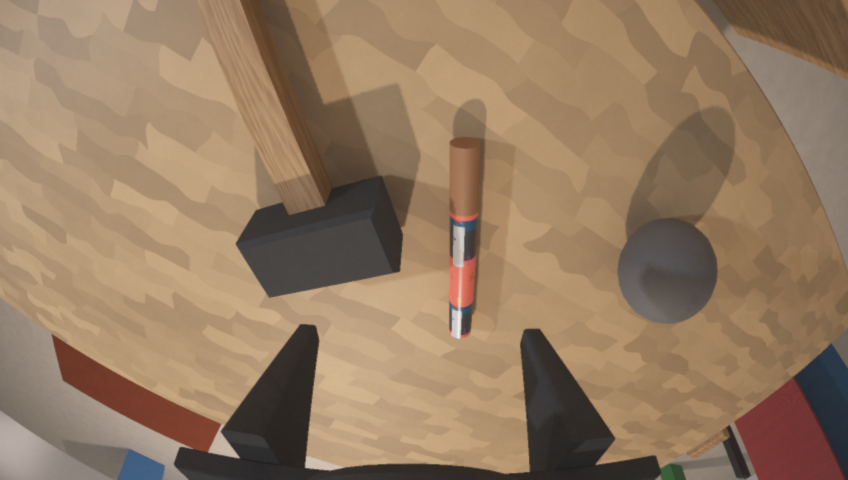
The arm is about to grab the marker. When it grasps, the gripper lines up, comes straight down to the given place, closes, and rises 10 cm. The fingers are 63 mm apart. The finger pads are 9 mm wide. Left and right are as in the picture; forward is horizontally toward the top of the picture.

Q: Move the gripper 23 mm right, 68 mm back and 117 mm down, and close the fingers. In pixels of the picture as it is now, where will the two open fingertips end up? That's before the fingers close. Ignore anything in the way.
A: (409, 264) and (509, 266)

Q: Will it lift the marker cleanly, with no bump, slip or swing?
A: Yes

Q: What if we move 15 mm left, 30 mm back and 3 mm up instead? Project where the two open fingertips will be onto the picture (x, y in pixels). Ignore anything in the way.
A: (291, 391) and (467, 399)

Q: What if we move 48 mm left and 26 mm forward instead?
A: (157, 263) and (355, 271)
